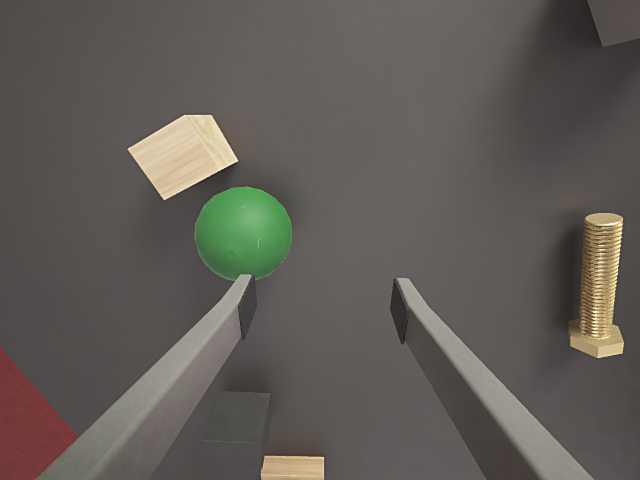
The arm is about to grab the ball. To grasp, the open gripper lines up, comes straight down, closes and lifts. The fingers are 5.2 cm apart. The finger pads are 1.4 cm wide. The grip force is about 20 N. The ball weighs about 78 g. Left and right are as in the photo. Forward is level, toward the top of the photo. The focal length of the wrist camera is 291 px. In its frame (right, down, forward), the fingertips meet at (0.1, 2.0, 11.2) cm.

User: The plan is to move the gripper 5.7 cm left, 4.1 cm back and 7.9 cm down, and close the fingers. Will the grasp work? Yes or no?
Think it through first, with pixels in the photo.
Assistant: Open fingertips: (205, 275) and (280, 277)
Their height above the table: 3.7 cm
Way in: clear.
The fingers overlap it by 1.6 cm from their tips.
They meet a corner or a slope.
That's too steep for friction to hold.
Answer: No

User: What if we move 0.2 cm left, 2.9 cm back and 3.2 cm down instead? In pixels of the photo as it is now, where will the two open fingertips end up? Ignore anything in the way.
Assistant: (271, 303) and (370, 306)

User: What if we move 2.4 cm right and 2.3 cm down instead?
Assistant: (318, 263) and (433, 265)

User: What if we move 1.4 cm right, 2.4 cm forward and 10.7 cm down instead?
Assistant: (308, 174) and (384, 176)

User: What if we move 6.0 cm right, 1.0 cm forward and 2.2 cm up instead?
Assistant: (437, 304) and (615, 309)
